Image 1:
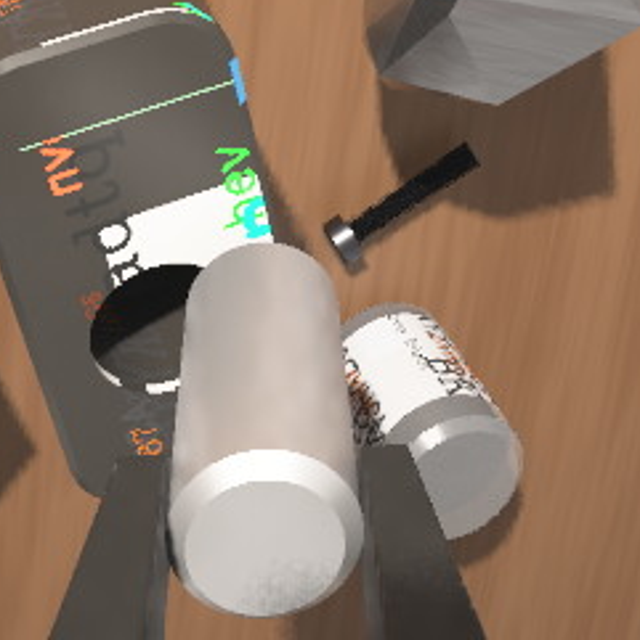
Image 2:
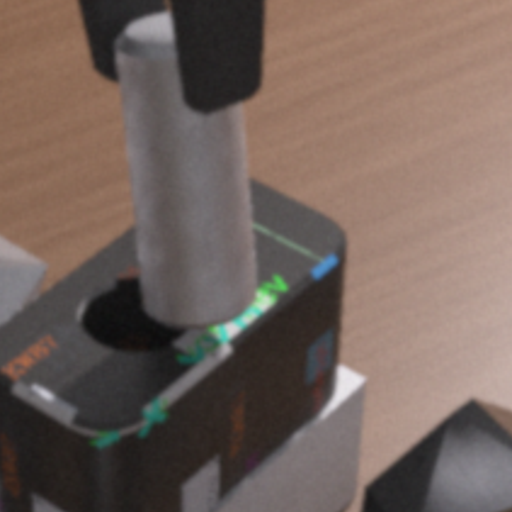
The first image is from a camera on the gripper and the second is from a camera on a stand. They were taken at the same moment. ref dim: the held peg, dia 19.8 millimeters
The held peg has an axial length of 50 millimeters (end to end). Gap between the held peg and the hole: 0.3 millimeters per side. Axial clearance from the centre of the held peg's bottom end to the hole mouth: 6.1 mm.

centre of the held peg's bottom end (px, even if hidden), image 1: [262, 303]
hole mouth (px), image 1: [165, 328]
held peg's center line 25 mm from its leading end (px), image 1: [263, 407]
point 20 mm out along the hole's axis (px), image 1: [202, 419]
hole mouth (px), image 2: [136, 314]
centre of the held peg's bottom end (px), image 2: [201, 309]
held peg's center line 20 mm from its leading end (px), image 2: [191, 201]
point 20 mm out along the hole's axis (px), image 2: [134, 225]
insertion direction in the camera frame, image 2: [0.01, 0.71, 0.70]
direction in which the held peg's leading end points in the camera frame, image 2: [0.10, 0.87, 0.47]
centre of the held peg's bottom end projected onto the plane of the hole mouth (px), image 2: [201, 335]
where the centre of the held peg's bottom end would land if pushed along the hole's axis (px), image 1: [249, 279]

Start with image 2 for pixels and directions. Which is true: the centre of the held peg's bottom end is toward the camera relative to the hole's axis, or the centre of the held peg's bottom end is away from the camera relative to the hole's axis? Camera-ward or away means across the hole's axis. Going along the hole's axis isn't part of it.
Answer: toward

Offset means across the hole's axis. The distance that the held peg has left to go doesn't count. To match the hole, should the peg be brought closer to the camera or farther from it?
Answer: Farther

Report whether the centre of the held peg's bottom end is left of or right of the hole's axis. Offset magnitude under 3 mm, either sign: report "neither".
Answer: right

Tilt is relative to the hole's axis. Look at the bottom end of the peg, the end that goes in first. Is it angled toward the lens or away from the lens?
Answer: toward

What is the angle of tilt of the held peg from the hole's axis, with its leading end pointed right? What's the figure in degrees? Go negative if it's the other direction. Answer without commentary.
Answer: 5

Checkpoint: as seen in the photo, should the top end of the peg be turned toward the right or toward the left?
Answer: right
